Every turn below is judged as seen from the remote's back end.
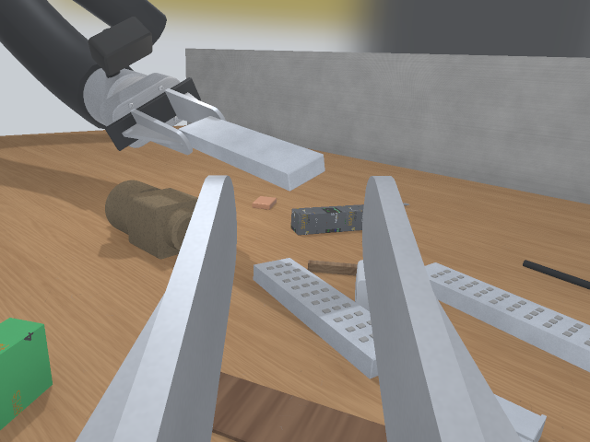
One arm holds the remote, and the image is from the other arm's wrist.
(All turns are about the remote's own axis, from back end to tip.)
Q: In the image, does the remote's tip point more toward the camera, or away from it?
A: Toward
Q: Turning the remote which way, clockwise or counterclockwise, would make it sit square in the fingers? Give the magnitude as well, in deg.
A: 11° clockwise
